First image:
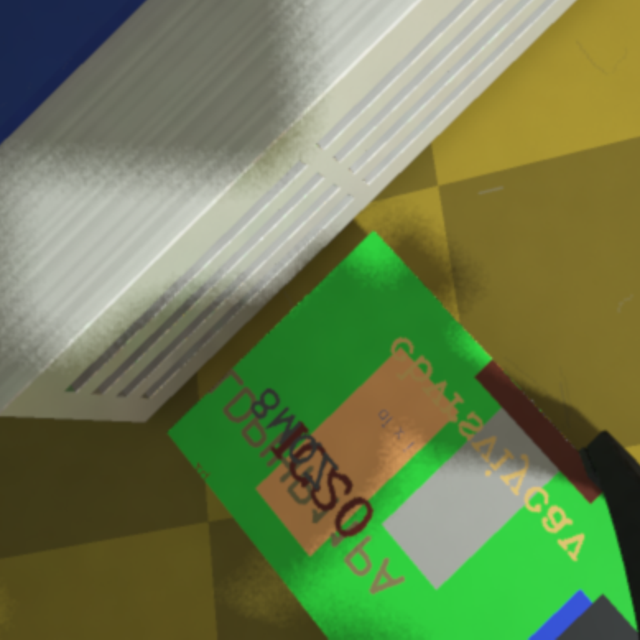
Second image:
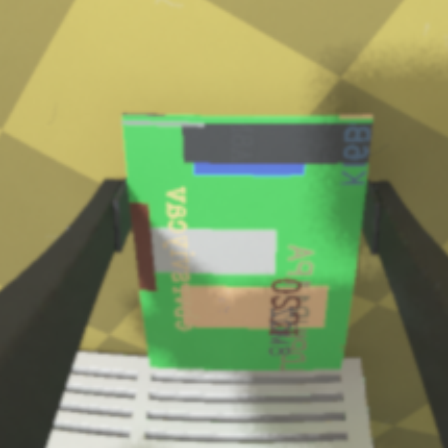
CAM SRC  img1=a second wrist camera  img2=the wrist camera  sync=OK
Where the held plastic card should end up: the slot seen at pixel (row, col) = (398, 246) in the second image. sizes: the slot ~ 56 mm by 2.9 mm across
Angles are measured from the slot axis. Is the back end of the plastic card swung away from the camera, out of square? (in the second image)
Yes

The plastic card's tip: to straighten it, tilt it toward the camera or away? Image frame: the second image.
Away, by 5.3°.

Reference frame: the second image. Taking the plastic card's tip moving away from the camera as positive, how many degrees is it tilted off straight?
-5.3°

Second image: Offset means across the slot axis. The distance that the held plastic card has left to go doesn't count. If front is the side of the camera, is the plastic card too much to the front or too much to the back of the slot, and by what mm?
Too much to the back, 4 mm.
